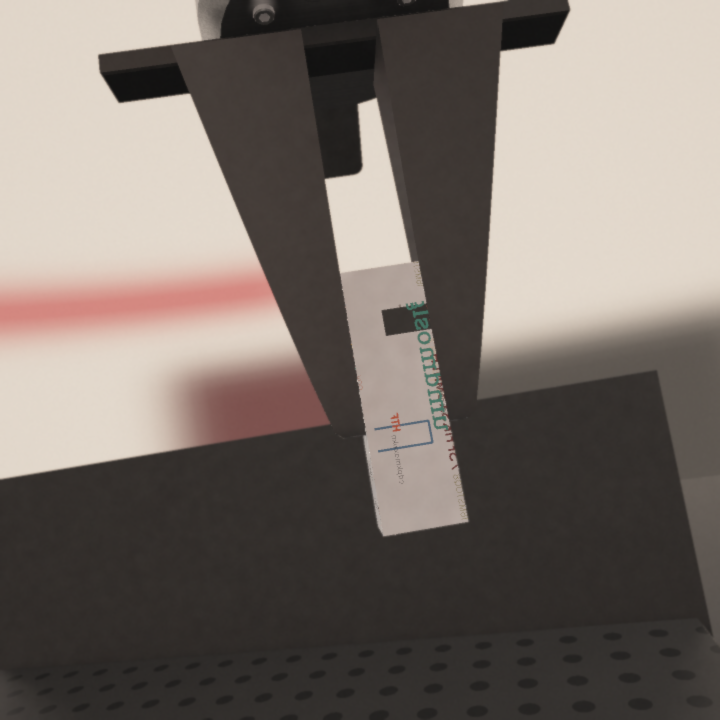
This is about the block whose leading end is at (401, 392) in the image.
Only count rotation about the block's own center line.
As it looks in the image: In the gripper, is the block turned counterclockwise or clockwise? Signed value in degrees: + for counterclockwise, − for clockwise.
0
